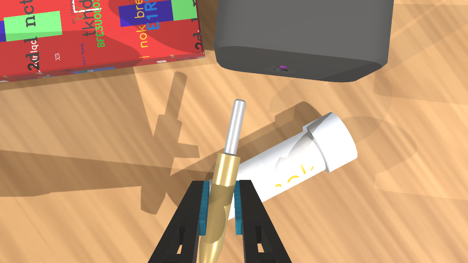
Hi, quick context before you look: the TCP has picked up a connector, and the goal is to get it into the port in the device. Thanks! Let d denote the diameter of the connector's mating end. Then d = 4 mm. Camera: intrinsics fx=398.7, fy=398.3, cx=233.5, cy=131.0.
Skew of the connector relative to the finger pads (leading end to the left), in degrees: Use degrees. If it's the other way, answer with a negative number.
-12

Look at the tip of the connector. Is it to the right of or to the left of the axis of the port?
Left

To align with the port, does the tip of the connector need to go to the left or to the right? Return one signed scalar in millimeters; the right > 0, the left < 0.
+11.0

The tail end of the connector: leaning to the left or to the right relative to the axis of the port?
Left

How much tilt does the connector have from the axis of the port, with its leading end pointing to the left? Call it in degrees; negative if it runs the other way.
-5

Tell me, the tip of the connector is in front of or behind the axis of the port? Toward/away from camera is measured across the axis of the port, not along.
Behind

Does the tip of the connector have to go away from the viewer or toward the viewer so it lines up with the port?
Toward
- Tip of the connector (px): x=240, y=99
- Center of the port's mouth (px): x=280, y=69
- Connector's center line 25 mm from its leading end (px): x=224, y=176
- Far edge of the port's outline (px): x=280, y=71
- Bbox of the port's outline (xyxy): [273, 68, 288, 71]
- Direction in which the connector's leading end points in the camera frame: [0.20, -0.98, 0.06]
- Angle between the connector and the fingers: 71 degrees
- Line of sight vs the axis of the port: 79 degrees
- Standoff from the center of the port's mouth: 8.3 mm
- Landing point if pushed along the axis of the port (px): x=243, y=74
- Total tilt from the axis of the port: 5 degrees
